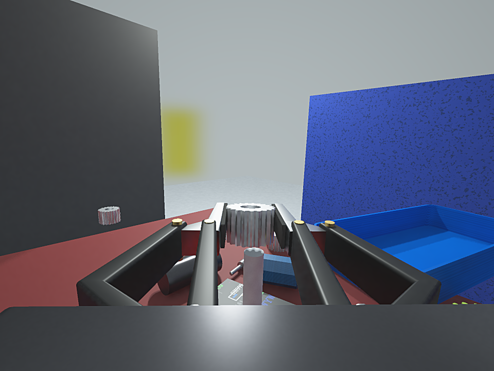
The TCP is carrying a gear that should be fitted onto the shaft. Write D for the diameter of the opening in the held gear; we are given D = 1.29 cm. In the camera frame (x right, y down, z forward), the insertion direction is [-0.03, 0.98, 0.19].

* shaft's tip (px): (253, 252)
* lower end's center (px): (249, 239)
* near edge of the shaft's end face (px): (253, 256)
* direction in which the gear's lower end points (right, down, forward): [-0.02, 1.00, 0.07]
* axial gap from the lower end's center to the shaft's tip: 9 mm
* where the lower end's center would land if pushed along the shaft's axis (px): (249, 252)
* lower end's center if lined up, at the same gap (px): (254, 239)

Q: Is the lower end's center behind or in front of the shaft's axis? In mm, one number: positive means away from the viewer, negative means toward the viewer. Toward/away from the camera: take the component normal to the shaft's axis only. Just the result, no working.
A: -1

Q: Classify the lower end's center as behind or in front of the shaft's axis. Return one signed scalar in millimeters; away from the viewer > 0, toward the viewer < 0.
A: -1

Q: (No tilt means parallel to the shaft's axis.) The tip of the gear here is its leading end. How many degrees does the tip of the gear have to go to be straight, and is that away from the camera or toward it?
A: 7°, away from the camera

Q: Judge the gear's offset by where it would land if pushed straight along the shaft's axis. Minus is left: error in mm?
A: -3 mm
